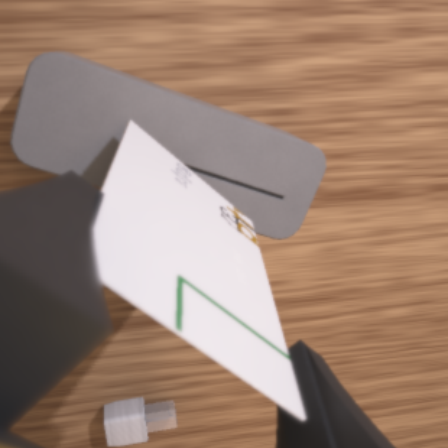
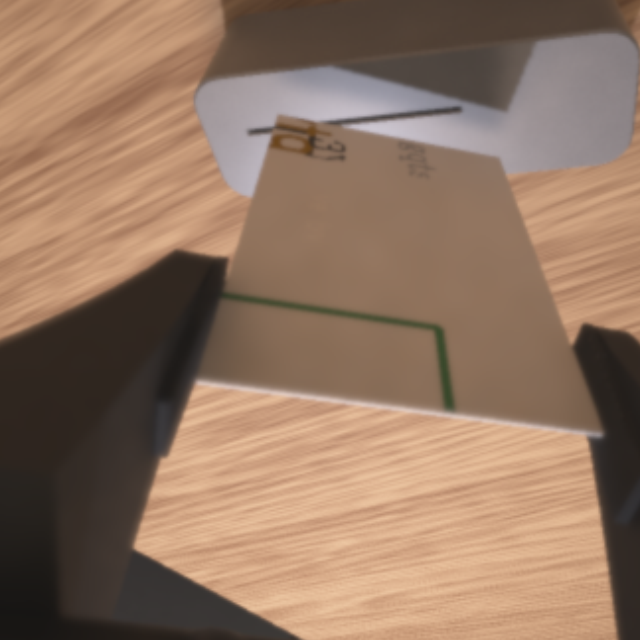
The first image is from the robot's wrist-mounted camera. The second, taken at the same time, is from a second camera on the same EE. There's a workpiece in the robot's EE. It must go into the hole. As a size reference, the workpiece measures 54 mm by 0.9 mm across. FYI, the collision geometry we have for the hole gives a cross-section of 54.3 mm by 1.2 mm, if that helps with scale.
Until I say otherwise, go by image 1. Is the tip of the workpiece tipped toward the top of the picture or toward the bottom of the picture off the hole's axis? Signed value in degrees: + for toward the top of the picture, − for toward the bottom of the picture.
6
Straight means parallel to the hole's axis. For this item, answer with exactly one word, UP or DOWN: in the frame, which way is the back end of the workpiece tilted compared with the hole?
DOWN
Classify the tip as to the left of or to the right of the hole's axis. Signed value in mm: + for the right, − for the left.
-10
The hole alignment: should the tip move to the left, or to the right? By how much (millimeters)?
10 mm right
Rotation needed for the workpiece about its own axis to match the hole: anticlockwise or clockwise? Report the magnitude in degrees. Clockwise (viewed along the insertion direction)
21° anticlockwise
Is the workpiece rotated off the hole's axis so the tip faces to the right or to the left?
right
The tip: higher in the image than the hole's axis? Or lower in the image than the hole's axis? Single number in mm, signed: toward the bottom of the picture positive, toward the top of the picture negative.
-4
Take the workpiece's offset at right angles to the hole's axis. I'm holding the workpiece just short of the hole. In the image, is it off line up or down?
up
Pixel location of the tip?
(193, 174)
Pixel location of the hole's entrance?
(215, 176)
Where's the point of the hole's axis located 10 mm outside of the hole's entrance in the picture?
(221, 184)
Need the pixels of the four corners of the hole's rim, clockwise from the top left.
(146, 152), (281, 196), (280, 199), (145, 156)
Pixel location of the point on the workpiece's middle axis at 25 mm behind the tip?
(194, 205)
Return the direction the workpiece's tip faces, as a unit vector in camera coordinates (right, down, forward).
[-0.01, -0.46, 0.89]
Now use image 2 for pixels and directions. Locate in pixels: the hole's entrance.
(352, 121)
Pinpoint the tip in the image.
(391, 137)
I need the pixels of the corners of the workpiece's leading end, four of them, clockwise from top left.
(283, 114), (493, 155), (492, 159), (283, 118)
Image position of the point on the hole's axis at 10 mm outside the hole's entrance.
(348, 143)
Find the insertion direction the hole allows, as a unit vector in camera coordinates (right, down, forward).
[0.03, -0.67, 0.74]
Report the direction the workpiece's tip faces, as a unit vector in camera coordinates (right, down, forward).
[-0.04, -0.54, 0.84]
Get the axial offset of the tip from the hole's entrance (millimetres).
9
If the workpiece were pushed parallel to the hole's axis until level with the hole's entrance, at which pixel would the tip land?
(392, 117)
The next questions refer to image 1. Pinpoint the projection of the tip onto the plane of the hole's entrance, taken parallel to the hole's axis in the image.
(189, 168)
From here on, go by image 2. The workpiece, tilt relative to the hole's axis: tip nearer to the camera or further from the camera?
further
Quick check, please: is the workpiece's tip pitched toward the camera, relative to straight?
No
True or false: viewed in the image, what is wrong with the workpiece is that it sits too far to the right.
True
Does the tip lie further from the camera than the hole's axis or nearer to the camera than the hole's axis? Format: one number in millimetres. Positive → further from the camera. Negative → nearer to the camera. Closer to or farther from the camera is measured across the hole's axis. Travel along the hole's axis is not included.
-3
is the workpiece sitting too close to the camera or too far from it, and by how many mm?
too close to the camera, 3 mm
